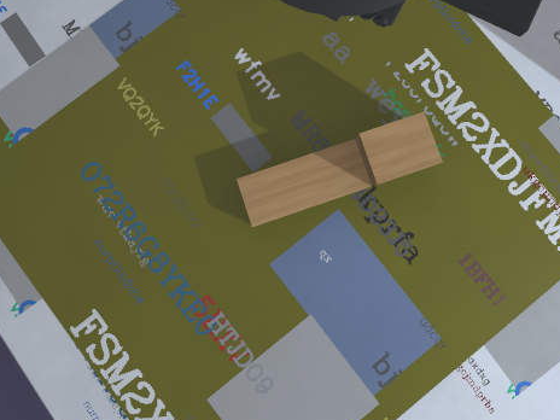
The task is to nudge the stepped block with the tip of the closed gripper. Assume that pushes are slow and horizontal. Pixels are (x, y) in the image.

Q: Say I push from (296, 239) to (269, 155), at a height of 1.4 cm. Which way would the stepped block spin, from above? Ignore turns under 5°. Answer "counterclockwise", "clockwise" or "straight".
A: clockwise

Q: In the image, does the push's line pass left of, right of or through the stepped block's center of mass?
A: Left of it

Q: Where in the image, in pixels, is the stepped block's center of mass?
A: (355, 165)

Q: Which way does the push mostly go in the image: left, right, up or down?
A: up
